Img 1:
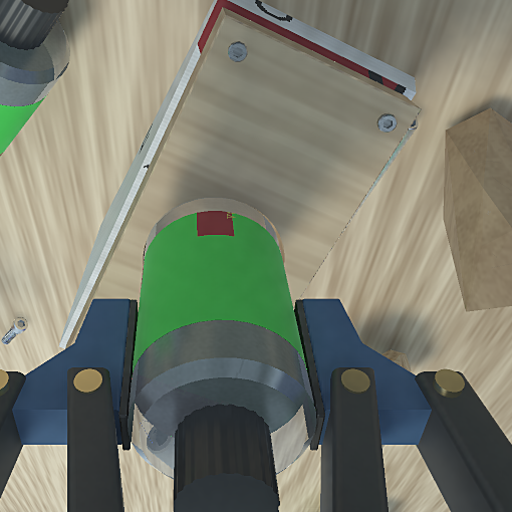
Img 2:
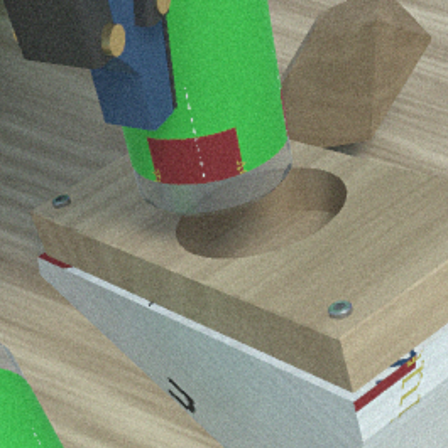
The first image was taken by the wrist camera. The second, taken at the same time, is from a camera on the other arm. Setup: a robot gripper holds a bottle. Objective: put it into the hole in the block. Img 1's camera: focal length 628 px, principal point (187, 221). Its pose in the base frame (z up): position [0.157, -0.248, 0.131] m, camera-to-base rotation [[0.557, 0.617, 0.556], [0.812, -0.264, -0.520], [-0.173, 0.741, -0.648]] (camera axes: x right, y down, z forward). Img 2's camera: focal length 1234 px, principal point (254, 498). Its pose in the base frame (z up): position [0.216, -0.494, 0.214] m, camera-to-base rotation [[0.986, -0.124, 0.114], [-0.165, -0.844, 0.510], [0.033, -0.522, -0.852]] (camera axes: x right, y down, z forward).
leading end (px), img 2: (216, 181)
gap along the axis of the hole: 7.1 mm
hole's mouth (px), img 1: (213, 262)
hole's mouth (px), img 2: (260, 211)
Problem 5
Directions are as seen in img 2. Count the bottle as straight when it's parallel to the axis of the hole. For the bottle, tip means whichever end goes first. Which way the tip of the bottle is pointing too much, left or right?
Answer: It points too much to the left.
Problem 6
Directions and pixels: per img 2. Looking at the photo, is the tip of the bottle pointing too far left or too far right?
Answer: It's pointing too far left.
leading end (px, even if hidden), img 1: (211, 250)
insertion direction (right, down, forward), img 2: [0.25, 0.74, 0.62]
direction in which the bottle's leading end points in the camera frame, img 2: [0.16, 0.73, 0.67]
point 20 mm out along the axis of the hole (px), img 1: (217, 309)
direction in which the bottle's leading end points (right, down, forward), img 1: [0.00, -0.53, 0.85]
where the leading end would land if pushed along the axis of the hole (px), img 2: (226, 213)
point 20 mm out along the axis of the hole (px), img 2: (233, 115)
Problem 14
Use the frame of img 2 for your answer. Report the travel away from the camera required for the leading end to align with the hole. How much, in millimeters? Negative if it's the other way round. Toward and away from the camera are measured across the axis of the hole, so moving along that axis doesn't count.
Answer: -3.2
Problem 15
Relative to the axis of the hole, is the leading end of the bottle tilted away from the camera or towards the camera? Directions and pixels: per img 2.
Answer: away
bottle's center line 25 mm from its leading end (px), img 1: (215, 323)
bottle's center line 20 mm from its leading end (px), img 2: (196, 82)
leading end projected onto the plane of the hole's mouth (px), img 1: (210, 235)
